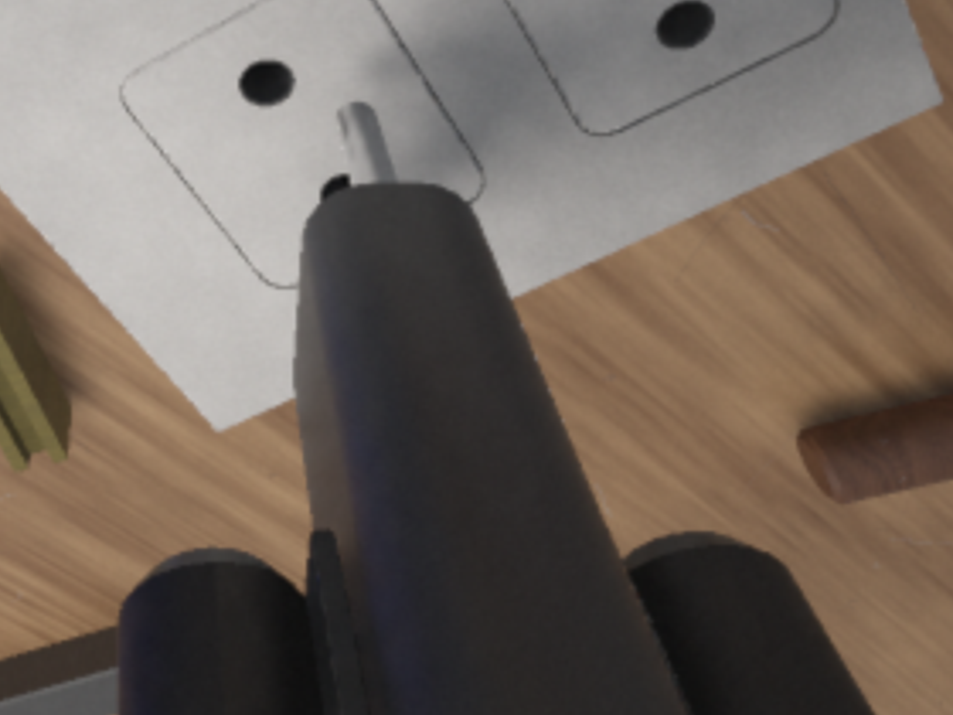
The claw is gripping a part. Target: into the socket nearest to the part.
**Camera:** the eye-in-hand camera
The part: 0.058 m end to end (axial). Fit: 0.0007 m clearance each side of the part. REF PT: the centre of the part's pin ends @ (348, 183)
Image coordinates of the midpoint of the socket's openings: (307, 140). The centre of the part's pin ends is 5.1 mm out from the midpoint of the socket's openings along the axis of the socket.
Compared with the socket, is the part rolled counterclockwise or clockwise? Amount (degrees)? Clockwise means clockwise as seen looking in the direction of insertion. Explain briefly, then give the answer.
Across its tip, its midline runs from (330, 183) to (367, 183)
Matched to the socket, that would run from (332, 190) to (365, 175)
So it's rolled about 32° clockwise
Answer: 32 degrees clockwise
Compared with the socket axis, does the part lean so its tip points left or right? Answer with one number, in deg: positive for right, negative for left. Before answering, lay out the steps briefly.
Tip at (348, 183)
30 mm back along its center line: (415, 442)
If it were straight, that would be at (428, 434)
The difference has a component of 14.8 px left
At about 12.32 px/mm, that's 14.8 / 12.32 = 1.2 mm
Its rear end leans asin(1.2 / 30) = 2° that way, so its tip points right
Answer: 2
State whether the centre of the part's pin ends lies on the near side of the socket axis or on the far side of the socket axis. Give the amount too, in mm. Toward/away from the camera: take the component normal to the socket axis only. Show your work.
Tip at (348, 183), socket at (307, 140)
Gap along the axis ≈ 5.1 mm
Pushed straight in, it lands at (339, 153)
Its miss has a component of 20.3 px to the far side
Scale that way ≈ 6.91 px/mm
Offset = 20.3 / 6.91 = 2.9 mm
Answer: 2.9 mm to the far side
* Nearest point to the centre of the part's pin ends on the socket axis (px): (315, 169)
